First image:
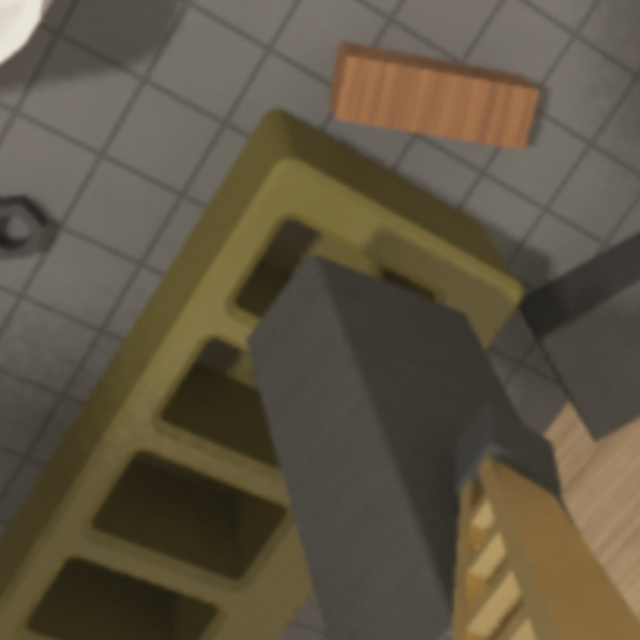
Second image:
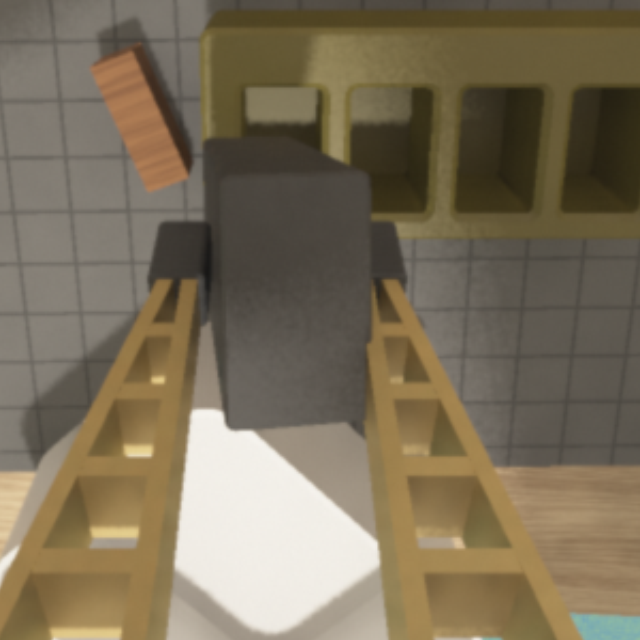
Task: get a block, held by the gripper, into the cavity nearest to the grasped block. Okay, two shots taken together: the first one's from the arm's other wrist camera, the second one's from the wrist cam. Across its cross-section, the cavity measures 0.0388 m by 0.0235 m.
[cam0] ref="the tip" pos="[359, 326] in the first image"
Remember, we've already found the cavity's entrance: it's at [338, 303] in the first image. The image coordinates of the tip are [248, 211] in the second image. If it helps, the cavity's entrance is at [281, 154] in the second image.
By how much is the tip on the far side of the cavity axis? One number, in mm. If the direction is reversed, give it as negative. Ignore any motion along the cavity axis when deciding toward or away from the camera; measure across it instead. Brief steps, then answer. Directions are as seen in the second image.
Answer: The second image: tip at [248, 211], cavity at [281, 154]
The first image: tip at [359, 326], cavity at [338, 303]
Let g be the gap along the axis, d the offset away from the second image's camera, and s the offset to the right in the second image
s ≈ -8.3 mm
In the second image it looks 14.1 mm out along the axis: 0.33 g + 0.94 d + 0.06 s = 14.1
In the first image it looks 5.2 mm out along the axis: 0.46 g - 0.66 d + 0.59 s = 5.2
Solving: g = 29.4 mm, d = 5.2 mm
Final answer: 5.2
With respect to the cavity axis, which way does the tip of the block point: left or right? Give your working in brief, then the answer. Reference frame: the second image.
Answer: Tip at [248, 211]
50 mm back along its center line: [275, 259]
If it were straight, that would be at [238, 323]
The difference has a component of 34.6 px right
At about 5.46 px/mm, that's 34.6 / 5.46 = 6.3 mm
Its tail end leans asin(6.3 / 50) = 7° that way, so its tip points left
Final answer: Left
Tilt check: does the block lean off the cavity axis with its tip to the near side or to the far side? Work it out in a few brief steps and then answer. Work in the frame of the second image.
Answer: Tip at [248, 211]
50 mm back along its center line: [275, 259]
If it were straight, that would be at [238, 323]
The difference has a component of 59.6 px to the near side
At about 4.88 px/mm, that's 59.6 / 4.88 = 12.2 mm
Its tail end leans asin(12.2 / 50) = 14° that way, so its tip points to the far side
Final answer: Far side
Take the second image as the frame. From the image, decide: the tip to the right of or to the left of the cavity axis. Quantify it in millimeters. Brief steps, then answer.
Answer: Tip at [248, 211], cavity at [281, 154]
Gap along the axis ≈ 29.3 mm
Pushed straight in, it lands at [252, 170]
Its miss has a component of 28.6 px left
Scale that way ≈ 3.45 px/mm
Offset = 28.6 / 3.45 = 8.3 mm
Final answer: 8.3 mm left
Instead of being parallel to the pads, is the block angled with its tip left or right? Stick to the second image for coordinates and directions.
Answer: Left
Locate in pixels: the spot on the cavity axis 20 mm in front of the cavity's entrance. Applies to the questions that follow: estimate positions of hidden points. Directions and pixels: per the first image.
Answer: [350, 348]
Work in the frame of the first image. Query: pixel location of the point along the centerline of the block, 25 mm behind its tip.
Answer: [398, 423]
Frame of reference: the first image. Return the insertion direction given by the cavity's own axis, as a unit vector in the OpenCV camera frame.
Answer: [-0.22, -0.39, 0.90]
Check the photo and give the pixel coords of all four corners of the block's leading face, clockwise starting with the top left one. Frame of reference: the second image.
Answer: [204, 140], [289, 137], [291, 281], [207, 286]
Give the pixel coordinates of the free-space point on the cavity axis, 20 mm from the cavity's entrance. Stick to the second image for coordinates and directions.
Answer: [282, 180]
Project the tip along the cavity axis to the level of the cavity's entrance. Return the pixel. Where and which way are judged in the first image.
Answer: [340, 262]
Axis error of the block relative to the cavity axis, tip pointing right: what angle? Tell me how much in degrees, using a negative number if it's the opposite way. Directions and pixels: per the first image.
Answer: -4
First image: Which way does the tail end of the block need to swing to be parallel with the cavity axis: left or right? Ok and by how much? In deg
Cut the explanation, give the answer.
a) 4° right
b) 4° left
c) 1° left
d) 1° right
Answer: b
